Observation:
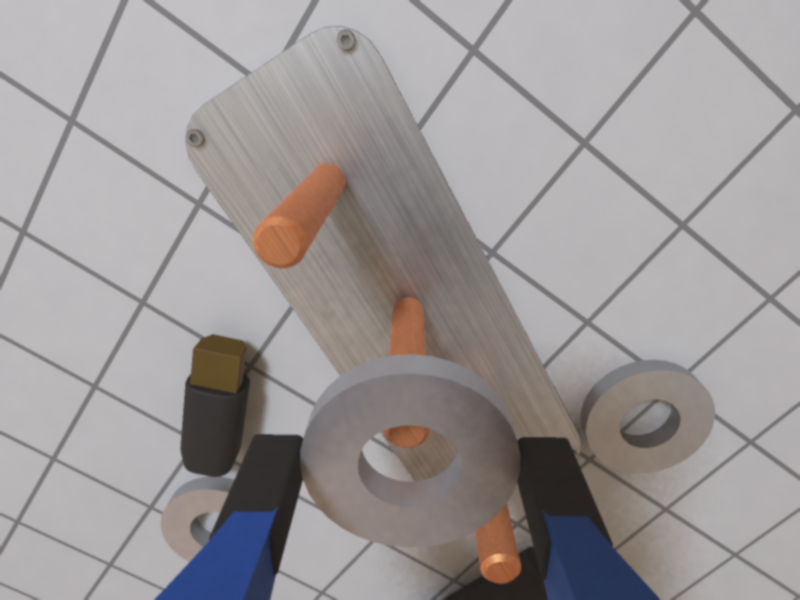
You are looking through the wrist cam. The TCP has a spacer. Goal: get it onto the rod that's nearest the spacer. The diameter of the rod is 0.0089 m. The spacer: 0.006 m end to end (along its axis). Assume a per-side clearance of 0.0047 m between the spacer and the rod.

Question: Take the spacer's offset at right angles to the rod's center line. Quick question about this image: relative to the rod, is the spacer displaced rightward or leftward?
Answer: It's displaced rightward.
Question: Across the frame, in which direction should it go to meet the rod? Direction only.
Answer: left
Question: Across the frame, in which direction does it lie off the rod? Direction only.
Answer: right
